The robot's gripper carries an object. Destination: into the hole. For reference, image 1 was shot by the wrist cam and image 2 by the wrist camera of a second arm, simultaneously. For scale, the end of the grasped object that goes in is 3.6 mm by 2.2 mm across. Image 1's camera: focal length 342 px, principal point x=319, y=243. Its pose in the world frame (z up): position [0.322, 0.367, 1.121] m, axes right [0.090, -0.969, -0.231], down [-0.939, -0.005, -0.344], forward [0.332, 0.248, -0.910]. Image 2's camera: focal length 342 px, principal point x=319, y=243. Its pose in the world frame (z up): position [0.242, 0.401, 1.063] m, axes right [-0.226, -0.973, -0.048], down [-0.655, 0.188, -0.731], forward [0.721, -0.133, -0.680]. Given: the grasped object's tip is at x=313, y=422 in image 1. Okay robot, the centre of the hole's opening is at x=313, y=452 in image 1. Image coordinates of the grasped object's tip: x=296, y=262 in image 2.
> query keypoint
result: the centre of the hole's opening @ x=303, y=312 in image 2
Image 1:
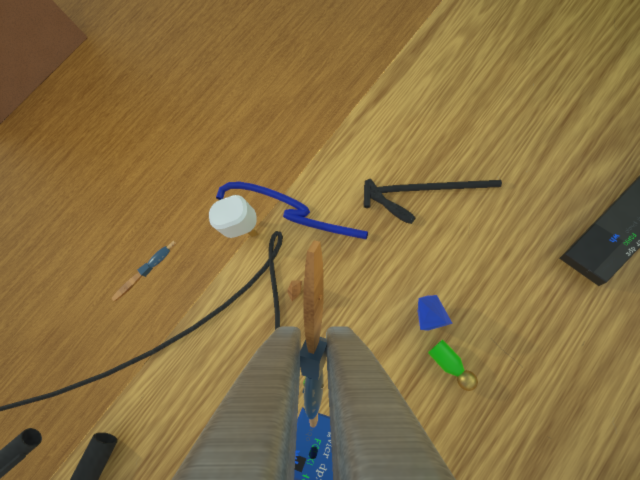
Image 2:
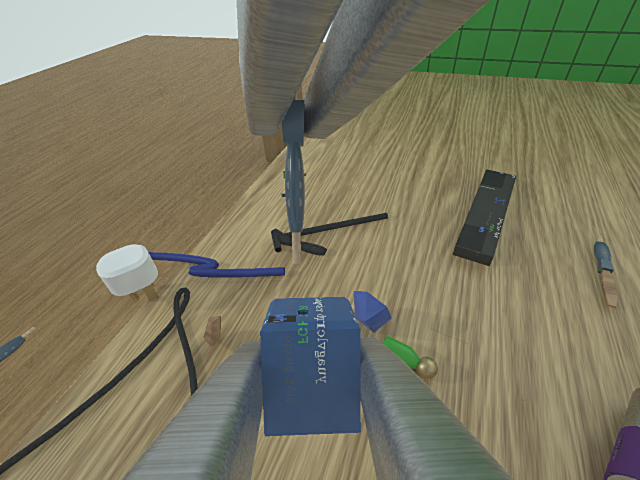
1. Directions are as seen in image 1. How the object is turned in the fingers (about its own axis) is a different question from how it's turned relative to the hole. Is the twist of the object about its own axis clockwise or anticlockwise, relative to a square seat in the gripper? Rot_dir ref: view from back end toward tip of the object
clockwise
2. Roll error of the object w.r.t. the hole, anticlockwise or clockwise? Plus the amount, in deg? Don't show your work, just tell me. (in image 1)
0°
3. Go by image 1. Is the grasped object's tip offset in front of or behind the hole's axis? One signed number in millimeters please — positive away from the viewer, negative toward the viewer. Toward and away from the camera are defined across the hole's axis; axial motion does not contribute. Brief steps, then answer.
Image 1: tip at x=313, y=422, hole at x=313, y=452
Image 2: tip at x=296, y=262, hole at x=303, y=312
Let g be the gap along the axis, d the offset away from image 1's camera, and s the offset to the right in image 1
s ≈ 0.1 mm
In image 1 it looks 8.4 mm out along the axis: 0.38 g + 0.92 d = 8.4
In image 2 it looks 12.5 mm out along the axis: 0.95 g + 0.3 d + 0.1 s = 12.5
Solving: g = 11.8 mm, d = 4.3 mm
Answer: 4.3
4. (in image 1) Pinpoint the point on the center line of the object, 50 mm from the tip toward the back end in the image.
x=313, y=318
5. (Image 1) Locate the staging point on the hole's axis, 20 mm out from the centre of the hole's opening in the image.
x=313, y=423
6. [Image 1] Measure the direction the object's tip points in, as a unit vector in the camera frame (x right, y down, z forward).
[-0.01, 0.81, 0.59]
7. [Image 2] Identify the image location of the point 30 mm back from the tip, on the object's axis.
x=293, y=142
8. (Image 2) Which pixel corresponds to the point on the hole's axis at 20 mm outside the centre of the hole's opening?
x=301, y=232
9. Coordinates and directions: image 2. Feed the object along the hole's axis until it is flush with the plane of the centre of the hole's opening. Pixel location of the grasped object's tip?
x=298, y=307
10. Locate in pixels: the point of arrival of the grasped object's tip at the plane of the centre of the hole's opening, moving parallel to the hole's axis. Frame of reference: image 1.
x=313, y=439
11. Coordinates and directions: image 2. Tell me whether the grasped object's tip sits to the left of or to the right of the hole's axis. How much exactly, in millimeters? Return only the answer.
left, 1.2 mm
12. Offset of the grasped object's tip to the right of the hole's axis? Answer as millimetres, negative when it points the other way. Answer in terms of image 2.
-1.2
